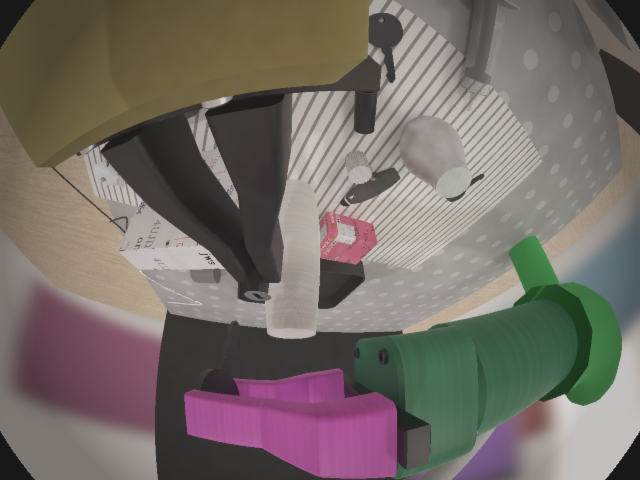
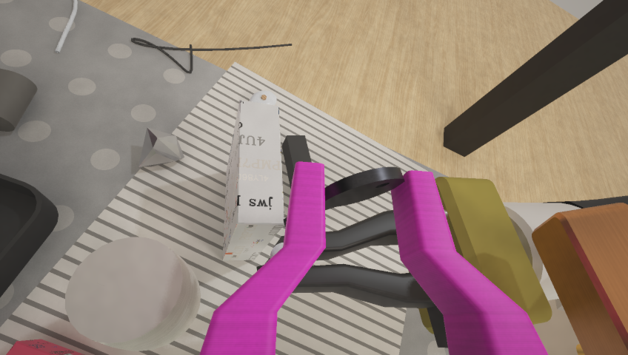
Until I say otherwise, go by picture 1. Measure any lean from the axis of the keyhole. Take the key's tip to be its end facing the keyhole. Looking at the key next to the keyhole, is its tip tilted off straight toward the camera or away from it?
Its tip is tilted off away from the camera.

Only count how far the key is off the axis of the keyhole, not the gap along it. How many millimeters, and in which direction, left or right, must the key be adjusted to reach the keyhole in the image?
9 mm, right

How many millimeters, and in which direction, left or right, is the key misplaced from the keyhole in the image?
9 mm, left

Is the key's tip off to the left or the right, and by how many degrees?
The right, 5°

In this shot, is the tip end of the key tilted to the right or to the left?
It's tilted to the right.

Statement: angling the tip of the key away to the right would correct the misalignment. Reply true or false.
false

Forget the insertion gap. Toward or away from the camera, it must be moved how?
Toward the camera

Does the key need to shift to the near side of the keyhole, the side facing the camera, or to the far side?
near

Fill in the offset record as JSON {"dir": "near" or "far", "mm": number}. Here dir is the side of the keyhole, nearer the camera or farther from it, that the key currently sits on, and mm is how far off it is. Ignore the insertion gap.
{"dir": "far", "mm": 5}

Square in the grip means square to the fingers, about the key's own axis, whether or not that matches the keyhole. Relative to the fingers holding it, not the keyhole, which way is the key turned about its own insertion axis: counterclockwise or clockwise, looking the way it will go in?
Counterclockwise

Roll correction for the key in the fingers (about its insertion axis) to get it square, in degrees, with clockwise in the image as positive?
20°
